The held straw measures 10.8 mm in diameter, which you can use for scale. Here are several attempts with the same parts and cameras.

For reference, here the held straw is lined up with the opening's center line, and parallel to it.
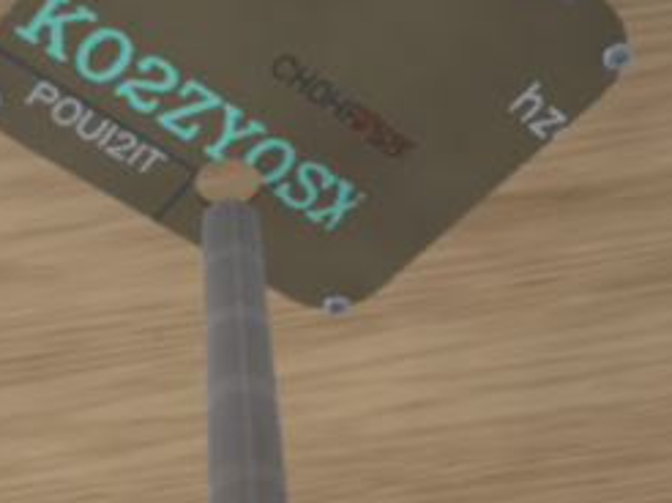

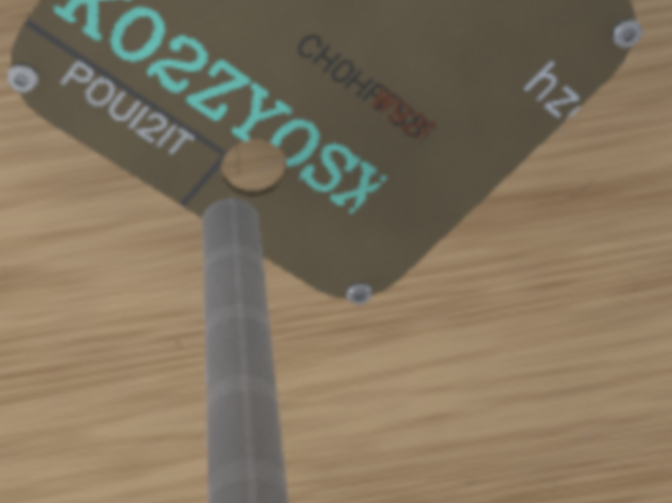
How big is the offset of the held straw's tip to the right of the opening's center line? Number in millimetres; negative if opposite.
-6.0
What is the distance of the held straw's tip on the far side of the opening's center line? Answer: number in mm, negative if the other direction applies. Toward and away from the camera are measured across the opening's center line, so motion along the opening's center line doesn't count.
1.0
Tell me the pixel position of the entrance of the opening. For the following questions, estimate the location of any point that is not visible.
(254, 168)
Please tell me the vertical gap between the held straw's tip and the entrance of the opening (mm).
16.9 mm

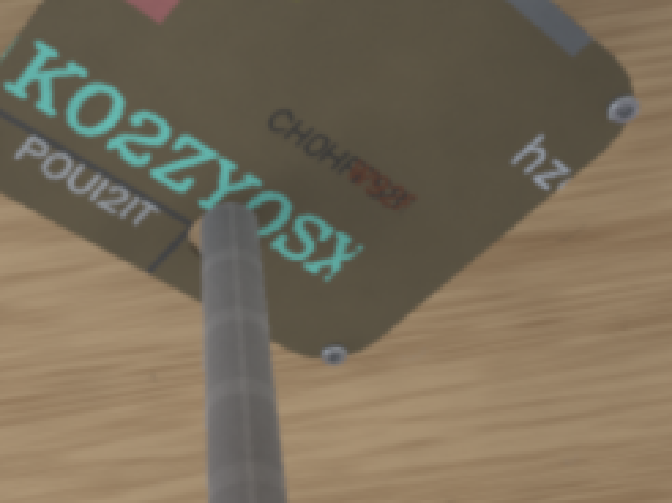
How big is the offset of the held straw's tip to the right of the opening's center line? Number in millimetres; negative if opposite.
1.2
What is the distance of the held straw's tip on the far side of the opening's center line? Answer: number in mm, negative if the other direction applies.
-4.8
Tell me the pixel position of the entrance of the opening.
(223, 238)
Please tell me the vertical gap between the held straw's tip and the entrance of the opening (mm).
2.0 mm

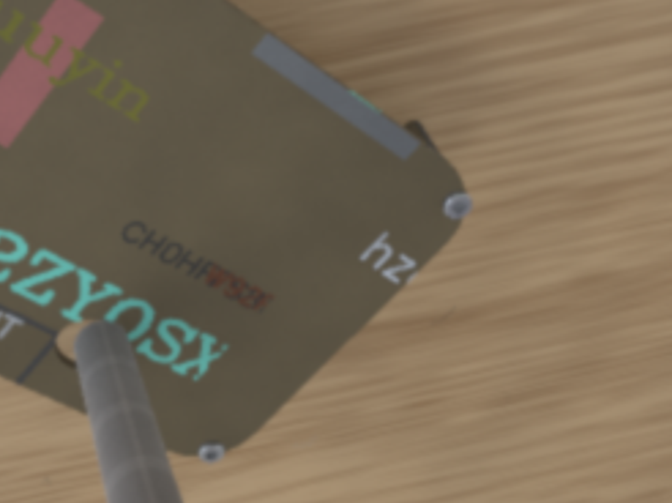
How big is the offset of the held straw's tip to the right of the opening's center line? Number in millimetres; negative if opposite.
2.2
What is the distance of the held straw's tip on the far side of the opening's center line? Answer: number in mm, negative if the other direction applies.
-1.7
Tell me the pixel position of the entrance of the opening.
(89, 346)
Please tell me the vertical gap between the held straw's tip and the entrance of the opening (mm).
1.5 mm

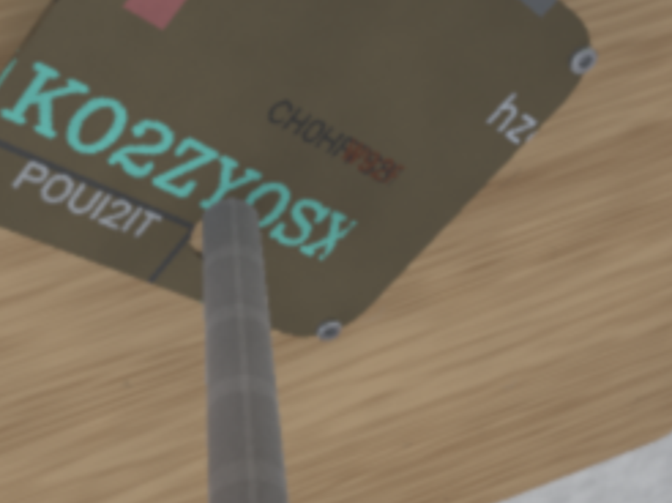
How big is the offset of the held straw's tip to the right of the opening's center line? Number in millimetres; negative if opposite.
2.2
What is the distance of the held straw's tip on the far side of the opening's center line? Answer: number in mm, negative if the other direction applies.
-4.2
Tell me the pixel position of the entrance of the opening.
(224, 235)
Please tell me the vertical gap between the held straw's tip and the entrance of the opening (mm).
1.5 mm

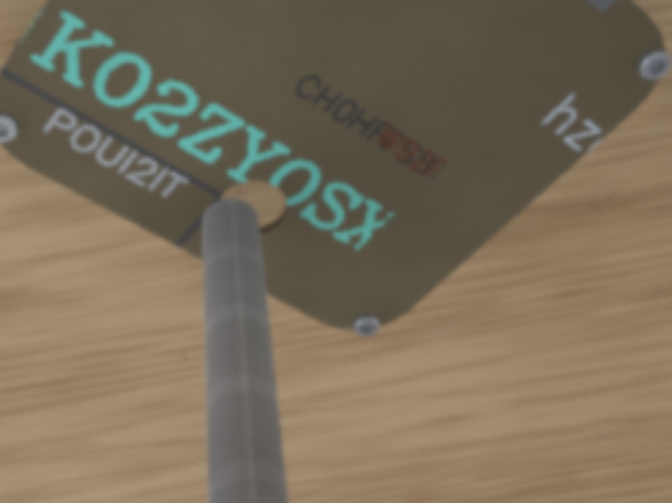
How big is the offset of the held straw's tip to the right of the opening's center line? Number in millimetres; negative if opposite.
-4.5
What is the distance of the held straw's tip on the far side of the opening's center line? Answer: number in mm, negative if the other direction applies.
-0.9
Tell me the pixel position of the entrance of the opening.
(252, 208)
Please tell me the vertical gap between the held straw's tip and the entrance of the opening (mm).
4.4 mm

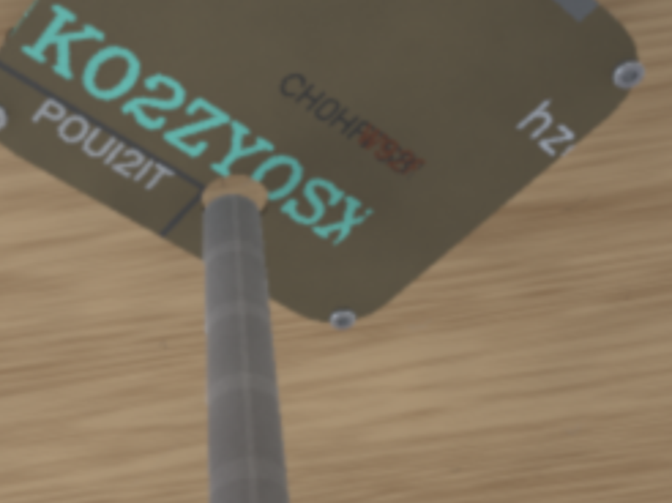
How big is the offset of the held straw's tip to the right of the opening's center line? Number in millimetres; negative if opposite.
-0.8
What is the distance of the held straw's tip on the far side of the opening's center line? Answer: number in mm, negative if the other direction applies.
-3.4
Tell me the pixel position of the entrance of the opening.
(235, 202)
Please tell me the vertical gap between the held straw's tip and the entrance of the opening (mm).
8.7 mm

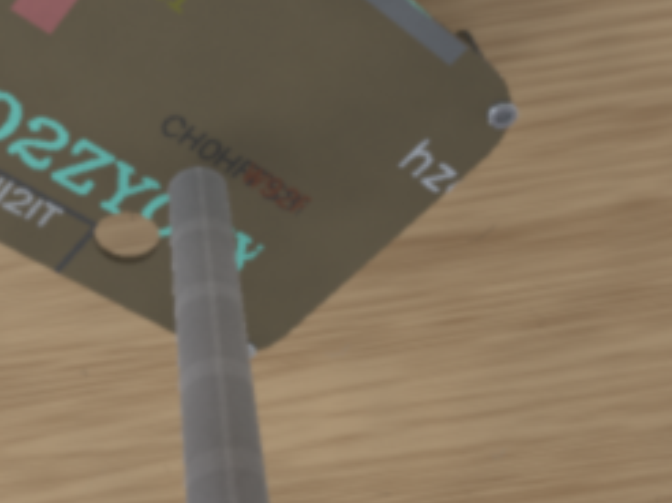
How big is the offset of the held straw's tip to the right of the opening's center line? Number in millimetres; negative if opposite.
13.2
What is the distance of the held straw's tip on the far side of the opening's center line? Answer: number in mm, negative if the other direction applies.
-19.8
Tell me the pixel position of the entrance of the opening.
(127, 238)
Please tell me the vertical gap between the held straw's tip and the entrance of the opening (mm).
9.2 mm
